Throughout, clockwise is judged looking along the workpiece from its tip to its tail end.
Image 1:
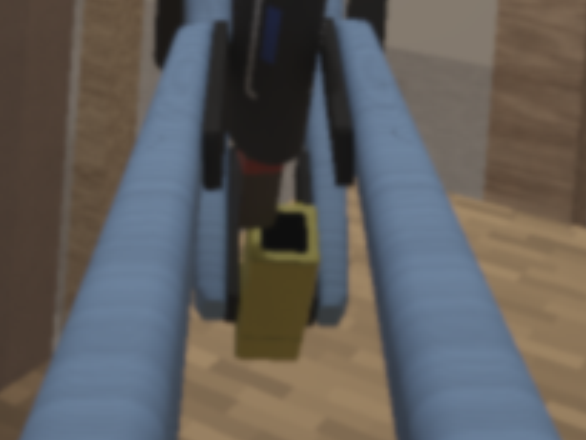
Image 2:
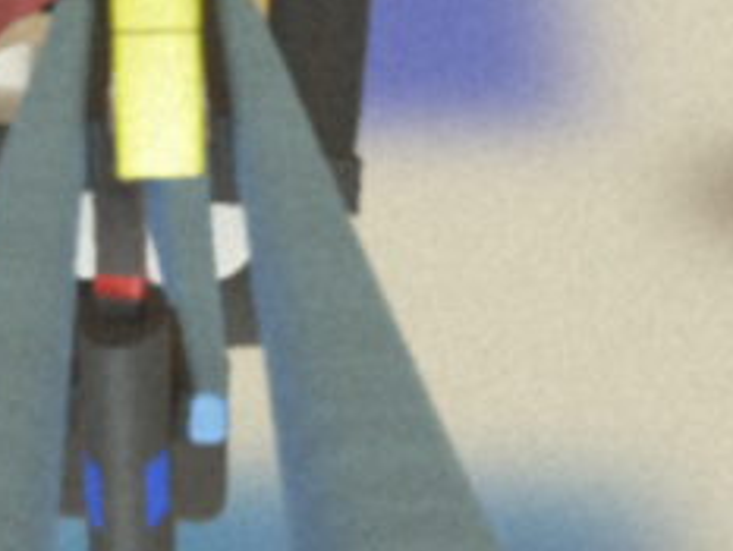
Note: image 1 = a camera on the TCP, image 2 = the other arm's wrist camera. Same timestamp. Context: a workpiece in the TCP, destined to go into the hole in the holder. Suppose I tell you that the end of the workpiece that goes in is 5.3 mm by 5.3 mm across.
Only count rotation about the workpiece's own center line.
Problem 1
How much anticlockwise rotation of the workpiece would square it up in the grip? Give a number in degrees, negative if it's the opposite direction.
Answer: 12
